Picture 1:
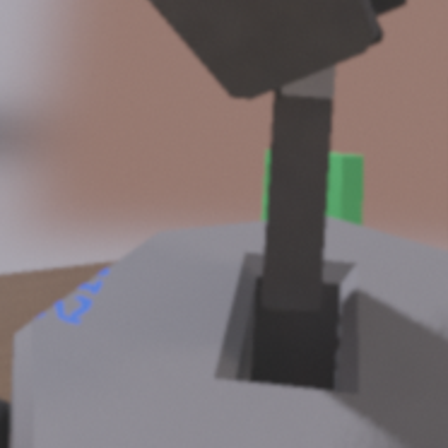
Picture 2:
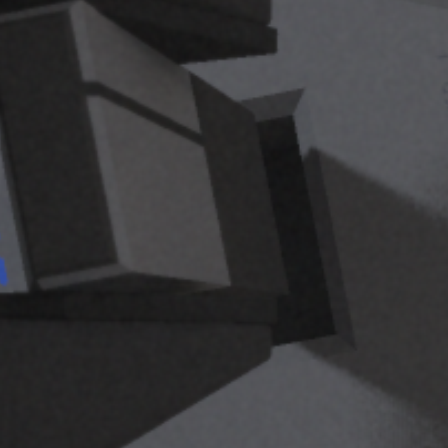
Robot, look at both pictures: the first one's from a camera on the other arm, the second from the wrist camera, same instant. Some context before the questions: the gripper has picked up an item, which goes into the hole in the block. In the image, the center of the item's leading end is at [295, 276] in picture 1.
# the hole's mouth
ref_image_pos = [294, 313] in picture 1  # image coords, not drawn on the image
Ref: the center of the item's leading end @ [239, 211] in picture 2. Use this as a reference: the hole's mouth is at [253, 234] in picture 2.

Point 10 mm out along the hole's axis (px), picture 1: [300, 220]
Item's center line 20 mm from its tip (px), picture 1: [306, 92]
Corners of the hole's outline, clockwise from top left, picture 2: [174, 134], [289, 111], [332, 334], [217, 357]
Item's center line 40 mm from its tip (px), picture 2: [85, 156]
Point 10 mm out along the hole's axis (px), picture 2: [226, 226]
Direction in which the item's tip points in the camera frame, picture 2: [0.01, 0.00, 1.00]
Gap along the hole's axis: 3.0 mm
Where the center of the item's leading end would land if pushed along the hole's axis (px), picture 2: [247, 214]
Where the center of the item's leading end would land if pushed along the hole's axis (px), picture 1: [293, 303]
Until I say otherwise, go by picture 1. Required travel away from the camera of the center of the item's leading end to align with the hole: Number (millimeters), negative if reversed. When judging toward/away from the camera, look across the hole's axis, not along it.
-1.8
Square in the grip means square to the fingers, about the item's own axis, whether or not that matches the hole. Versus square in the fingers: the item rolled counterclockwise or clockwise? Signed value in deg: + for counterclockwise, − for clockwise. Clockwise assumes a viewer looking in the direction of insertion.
11.1
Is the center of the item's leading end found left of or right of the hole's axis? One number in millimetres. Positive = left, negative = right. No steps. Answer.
0.2
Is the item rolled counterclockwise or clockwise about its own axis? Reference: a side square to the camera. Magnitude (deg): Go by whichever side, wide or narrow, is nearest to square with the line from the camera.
Clockwise, 1.8 degrees
